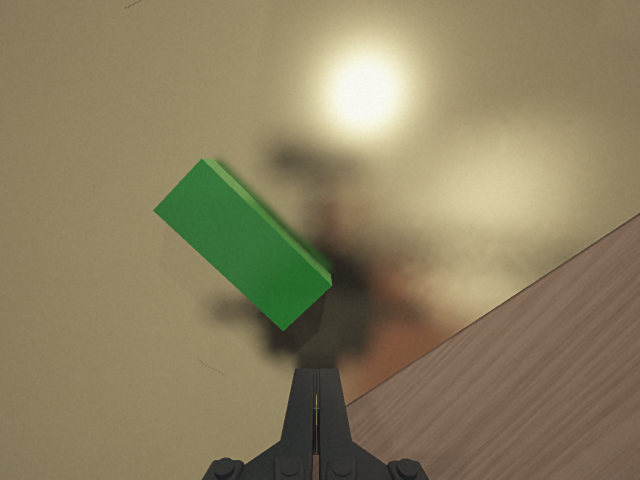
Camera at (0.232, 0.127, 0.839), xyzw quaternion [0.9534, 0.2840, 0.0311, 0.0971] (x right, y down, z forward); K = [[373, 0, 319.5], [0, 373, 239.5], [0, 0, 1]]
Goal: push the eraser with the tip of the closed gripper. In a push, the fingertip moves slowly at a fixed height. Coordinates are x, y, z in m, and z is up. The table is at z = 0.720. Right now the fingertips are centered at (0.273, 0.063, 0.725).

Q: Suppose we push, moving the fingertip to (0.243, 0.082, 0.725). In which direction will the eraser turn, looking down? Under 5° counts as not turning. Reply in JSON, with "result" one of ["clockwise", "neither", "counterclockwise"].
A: {"result": "neither"}
